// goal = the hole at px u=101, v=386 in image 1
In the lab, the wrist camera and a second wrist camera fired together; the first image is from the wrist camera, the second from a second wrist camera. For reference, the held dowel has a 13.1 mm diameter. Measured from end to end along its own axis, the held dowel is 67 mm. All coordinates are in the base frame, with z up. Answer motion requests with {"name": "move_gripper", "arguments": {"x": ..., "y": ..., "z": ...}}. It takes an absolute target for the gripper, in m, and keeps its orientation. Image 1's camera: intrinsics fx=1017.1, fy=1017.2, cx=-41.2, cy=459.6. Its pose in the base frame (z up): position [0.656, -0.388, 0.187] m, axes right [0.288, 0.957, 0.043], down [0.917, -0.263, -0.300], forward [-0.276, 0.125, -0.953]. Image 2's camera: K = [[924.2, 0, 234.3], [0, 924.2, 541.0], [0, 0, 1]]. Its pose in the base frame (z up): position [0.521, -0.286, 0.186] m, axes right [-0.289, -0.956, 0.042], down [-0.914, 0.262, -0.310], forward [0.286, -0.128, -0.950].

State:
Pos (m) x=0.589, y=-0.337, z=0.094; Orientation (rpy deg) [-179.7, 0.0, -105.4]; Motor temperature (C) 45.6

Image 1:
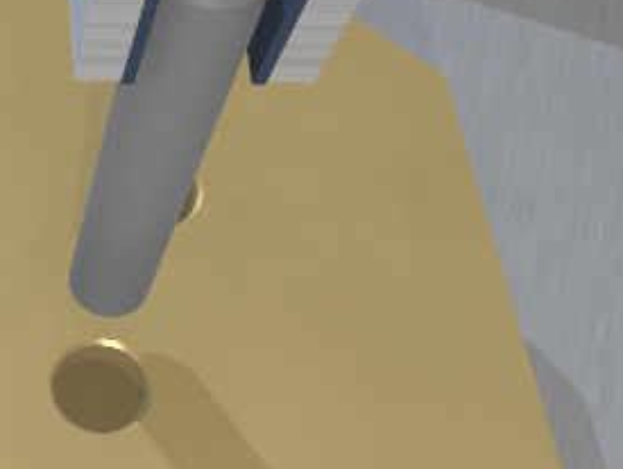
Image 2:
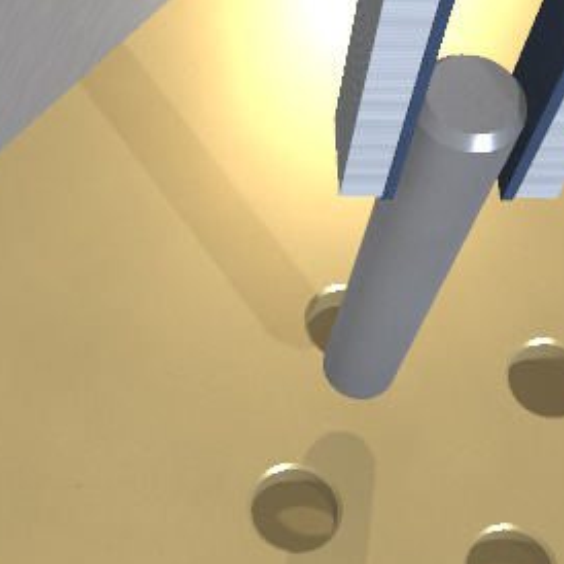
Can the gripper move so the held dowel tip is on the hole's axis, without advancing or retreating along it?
{"name": "move_gripper", "arguments": {"x": 0.603, "y": -0.341, "z": 0.094}}
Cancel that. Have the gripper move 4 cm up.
{"name": "move_gripper", "arguments": {"x": 0.589, "y": -0.337, "z": 0.134}}
